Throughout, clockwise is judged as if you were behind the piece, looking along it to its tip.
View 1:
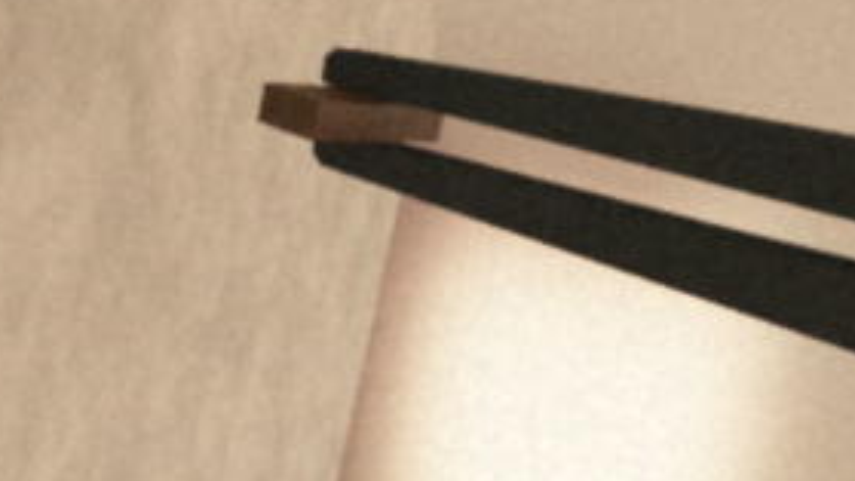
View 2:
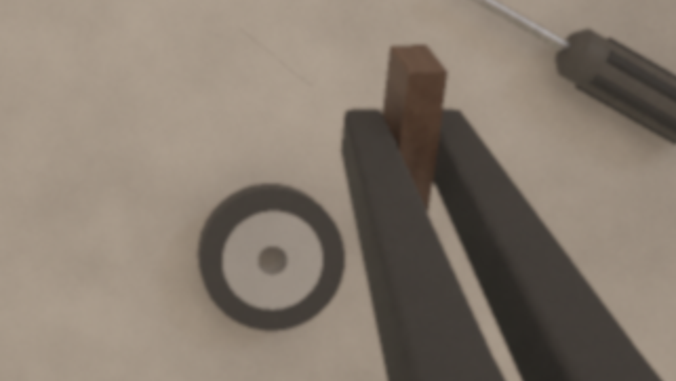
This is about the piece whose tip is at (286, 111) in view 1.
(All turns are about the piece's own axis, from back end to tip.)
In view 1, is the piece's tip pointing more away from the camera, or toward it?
toward
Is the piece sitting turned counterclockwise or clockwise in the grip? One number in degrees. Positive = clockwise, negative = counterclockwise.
-5
